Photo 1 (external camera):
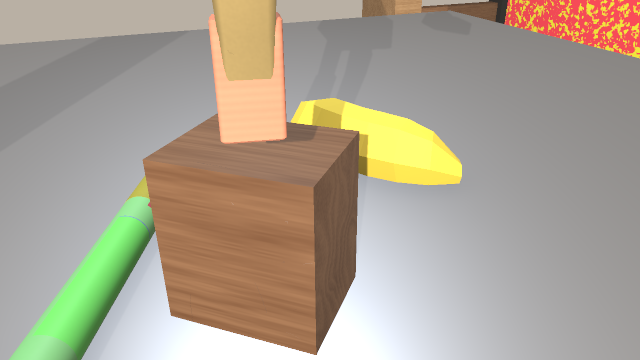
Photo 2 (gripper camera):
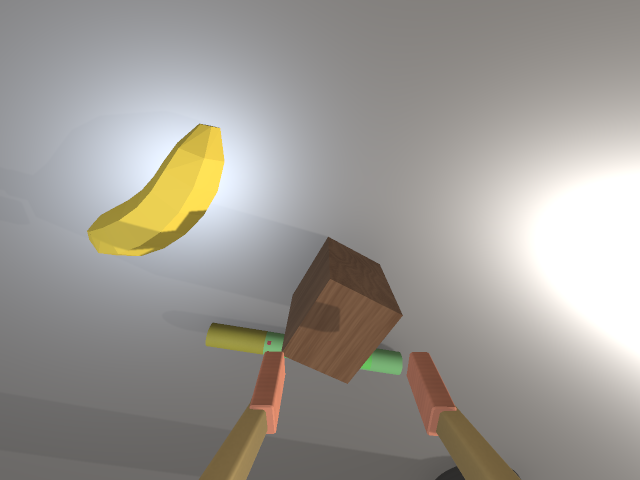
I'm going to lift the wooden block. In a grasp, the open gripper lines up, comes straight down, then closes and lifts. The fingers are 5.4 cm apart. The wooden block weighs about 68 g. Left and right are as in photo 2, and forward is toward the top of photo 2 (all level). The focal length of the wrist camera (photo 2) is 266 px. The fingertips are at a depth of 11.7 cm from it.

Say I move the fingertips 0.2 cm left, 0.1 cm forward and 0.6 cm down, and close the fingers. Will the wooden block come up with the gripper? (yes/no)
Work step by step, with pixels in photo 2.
Open fingertips: (281, 350) and (399, 351)
Their height above the table: 6.6 cm
Way in: clear.
Between the pads: nothing. They close 1.0 cm short of it.
Answer: no
